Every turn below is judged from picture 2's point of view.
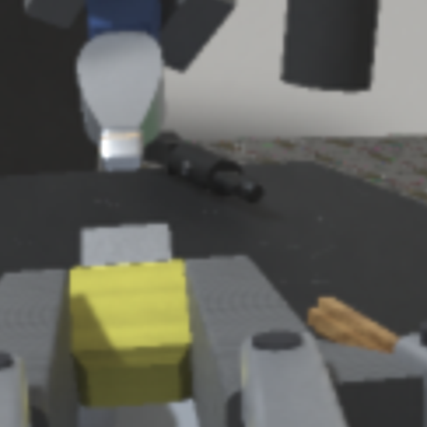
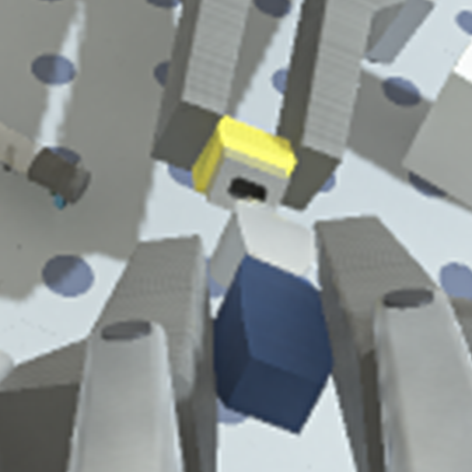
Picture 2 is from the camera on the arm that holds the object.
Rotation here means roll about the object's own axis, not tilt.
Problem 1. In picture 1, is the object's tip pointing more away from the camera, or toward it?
toward
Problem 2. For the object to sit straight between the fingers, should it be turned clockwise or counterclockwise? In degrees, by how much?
counterclockwise, 31°
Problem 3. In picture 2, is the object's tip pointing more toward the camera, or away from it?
away
